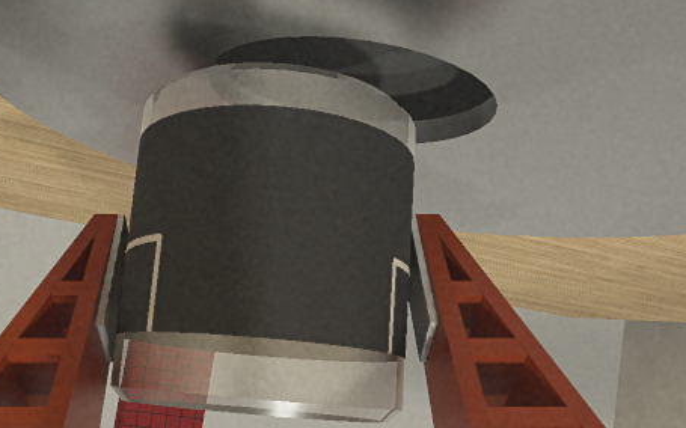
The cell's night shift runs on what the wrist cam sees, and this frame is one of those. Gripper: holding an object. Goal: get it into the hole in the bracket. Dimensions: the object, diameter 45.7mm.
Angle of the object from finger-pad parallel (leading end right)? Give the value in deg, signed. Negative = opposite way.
5

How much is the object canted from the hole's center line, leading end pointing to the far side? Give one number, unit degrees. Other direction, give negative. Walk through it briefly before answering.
If it were straight, the object would be seen about 73° from end-on
It's seen about 68° from end-on
Its rear end leans 73 - 68 = 5° to the near side, so its leading end points to the far side
Answer: 5

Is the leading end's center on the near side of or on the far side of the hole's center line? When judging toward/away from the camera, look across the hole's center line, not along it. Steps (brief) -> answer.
Leading end at (279,120), hole at (348,100)
Gap along the axis ≈ 4.0 mm
Pushed straight in, it lands at (283,97)
Its miss has a component of 7.1 px to the far side
Scale that way ≈ 2.02 px/mm
Offset = 7.1 / 2.02 = 3.5 mm
Answer: far side

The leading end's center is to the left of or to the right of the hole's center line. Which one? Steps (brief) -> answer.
Leading end at (279,120), hole at (348,100)
Gap along the axis ≈ 4.0 mm
Pushed straight in, it lands at (283,97)
Its miss has a component of 64.7 px left
Scale that way ≈ 5.94 px/mm
Offset = 64.7 / 5.94 = 10.9 mm
Answer: left
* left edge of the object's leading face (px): (159,110)
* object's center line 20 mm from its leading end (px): (270,233)
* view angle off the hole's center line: 70 deg
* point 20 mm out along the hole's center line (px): (330,218)
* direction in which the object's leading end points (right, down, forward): [0.08, -0.98, 0.18]
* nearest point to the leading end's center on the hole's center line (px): (345,123)
